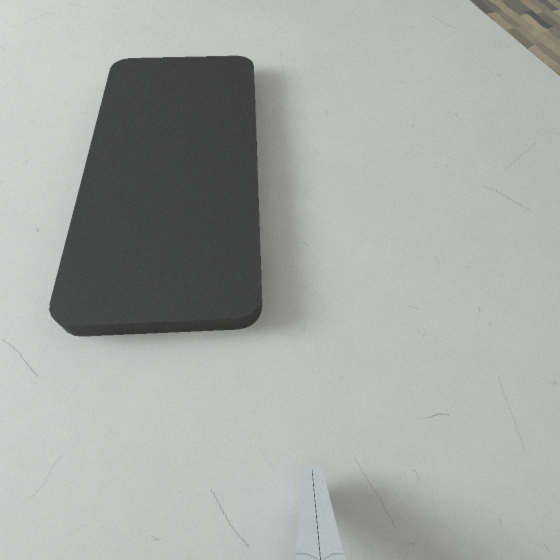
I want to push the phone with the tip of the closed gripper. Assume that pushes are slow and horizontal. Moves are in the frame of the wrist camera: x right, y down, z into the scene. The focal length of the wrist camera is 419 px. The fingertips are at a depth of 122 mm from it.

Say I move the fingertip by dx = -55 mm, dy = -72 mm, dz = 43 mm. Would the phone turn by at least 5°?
Yes.
